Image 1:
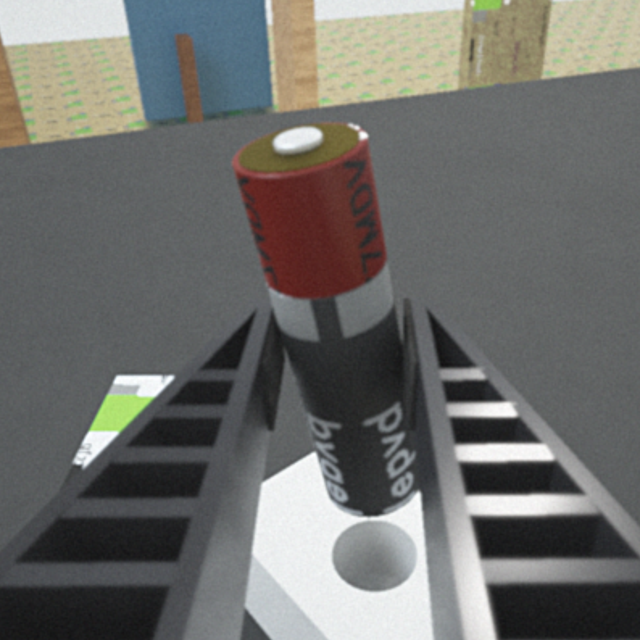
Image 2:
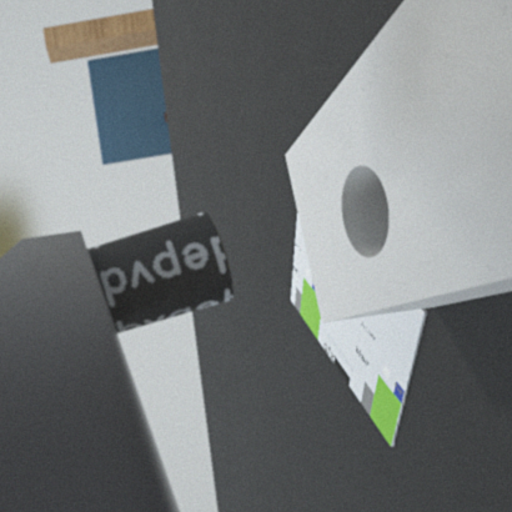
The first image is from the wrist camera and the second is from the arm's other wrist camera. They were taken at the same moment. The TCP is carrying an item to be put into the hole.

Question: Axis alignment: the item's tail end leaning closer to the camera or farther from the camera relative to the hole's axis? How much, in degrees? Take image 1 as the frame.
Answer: 1 deg closer

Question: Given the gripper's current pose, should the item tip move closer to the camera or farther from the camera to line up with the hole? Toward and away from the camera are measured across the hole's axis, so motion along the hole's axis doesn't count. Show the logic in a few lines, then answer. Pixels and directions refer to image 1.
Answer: Image 1: tip at (374,479), hole at (374,554)
Image 2: tip at (219,255), hole at (363,212)
Let g be the gap along the axis, d the offset away from image 1's camera, and s the offset to the right in image 1
s ≈ -0.1 mm
In image 1 it looks 13.1 mm out along the axis: 0.61 g + 0.79 d = 13.1
In image 2 it looks 25.8 mm out along the axis: 0.9 g + 0.38 d - 0.22 s = 25.8
Solving: g = 32.1 mm, d = -8.2 mm
Answer: Farther

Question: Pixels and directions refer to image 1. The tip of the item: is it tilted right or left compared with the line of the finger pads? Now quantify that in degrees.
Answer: 9 deg right

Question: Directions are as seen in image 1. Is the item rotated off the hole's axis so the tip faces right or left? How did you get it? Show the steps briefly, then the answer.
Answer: Tip at (374,479)
50 mm back along its center line: (321,244)
If it were straight, that would be at (376,237)
The difference has a component of 54.5 px left
At about 6.87 px/mm, that's 54.5 / 6.87 = 7.9 mm
Its tail end leans asin(7.9 / 50) = 9° that way, so its tip points right
Answer: Right
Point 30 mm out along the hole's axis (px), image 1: (375,456)
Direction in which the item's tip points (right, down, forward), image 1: [0.16, 0.81, 0.56]
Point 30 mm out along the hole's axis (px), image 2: (219,234)
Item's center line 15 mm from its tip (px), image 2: (146,277)
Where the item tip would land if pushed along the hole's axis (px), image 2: (384,230)
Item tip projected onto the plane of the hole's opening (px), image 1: (373,586)
